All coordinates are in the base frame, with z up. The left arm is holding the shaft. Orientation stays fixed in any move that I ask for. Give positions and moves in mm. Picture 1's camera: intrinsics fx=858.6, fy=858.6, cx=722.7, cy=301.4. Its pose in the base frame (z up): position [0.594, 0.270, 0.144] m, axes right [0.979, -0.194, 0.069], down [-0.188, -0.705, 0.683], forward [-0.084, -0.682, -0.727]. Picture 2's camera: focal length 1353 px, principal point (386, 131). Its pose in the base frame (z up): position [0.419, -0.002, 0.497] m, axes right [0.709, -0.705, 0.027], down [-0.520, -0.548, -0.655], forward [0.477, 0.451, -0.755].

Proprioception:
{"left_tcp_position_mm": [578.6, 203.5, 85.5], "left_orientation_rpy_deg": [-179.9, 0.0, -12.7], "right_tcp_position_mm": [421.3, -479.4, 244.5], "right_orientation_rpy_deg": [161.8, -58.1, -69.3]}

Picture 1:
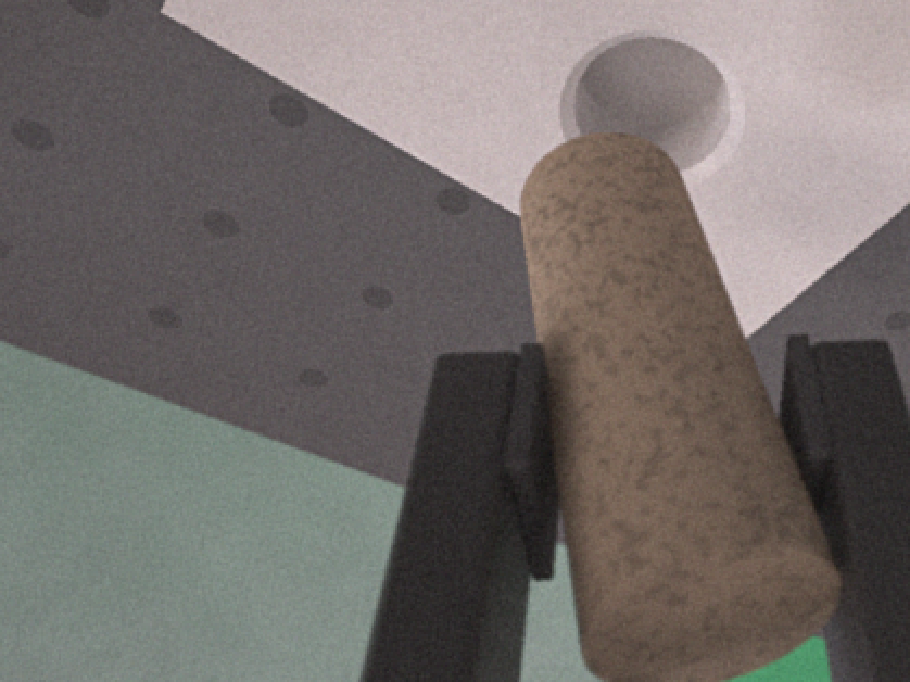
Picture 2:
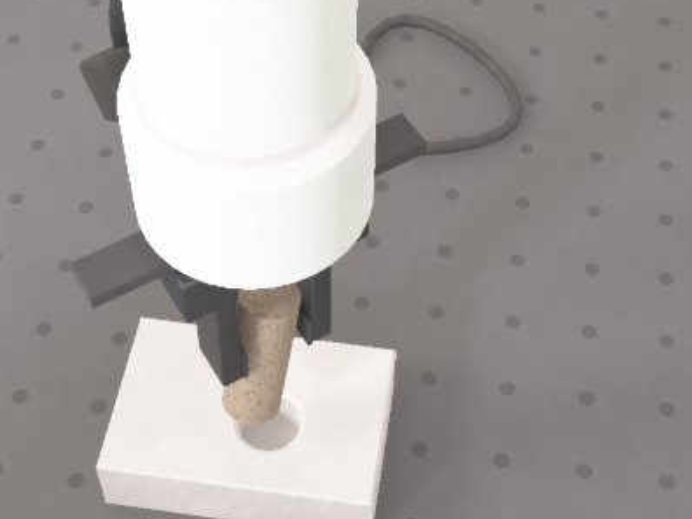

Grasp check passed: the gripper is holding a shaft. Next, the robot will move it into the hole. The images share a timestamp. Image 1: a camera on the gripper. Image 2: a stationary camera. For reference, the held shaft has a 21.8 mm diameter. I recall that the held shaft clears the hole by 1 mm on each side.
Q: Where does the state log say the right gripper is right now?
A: [421.3, -479.4, 244.5]
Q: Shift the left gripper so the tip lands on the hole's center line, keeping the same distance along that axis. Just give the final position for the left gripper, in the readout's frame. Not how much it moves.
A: [585.1, 202.2, 85.5]
